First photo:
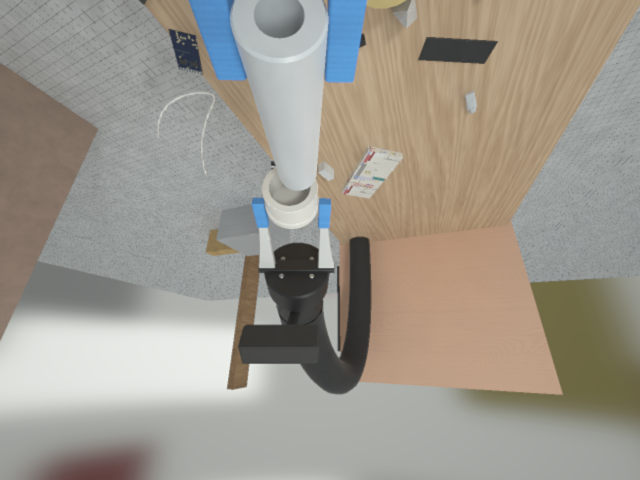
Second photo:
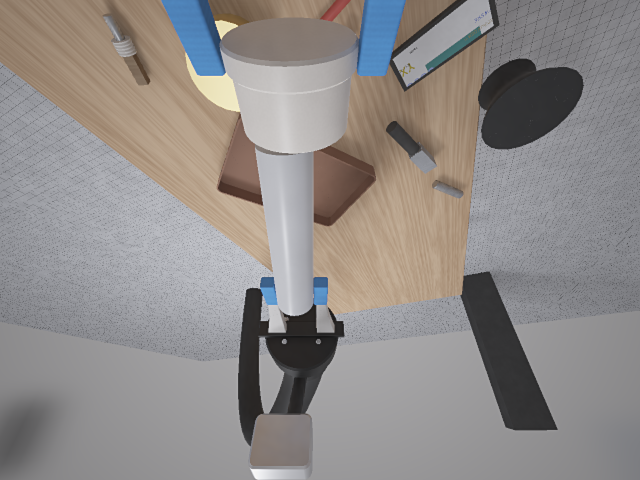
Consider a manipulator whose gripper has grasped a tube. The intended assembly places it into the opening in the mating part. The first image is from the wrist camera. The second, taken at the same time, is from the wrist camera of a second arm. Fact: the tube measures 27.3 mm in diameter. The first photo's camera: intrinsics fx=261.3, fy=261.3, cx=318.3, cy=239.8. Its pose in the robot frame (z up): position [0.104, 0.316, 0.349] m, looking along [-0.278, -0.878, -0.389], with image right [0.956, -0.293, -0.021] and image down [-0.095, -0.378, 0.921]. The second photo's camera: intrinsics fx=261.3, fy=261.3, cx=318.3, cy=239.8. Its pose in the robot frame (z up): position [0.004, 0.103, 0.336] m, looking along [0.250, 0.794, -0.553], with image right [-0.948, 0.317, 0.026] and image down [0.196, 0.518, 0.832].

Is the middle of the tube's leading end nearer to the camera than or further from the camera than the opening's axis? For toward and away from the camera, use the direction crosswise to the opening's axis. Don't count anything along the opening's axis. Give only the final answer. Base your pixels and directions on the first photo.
further
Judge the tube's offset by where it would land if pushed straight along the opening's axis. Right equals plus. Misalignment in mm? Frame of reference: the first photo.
7 mm
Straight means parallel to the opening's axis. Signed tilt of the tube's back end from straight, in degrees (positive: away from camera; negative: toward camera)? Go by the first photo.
-13.0°
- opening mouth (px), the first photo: (289, 187)
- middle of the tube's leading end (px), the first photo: (297, 172)
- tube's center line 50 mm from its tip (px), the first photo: (293, 138)
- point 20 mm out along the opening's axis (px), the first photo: (287, 172)
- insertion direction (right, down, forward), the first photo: [-0.03, 0.33, 0.94]
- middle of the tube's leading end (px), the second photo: (284, 144)
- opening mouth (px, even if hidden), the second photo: (296, 123)
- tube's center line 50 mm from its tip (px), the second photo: (290, 229)
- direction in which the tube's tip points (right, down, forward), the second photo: [0.01, -0.77, -0.64]
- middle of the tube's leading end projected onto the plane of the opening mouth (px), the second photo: (281, 118)
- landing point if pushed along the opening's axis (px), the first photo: (298, 181)
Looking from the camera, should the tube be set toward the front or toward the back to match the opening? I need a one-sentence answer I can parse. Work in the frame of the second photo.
It should be set toward the front.
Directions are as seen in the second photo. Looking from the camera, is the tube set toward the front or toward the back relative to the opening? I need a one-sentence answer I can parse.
It is set toward the back.
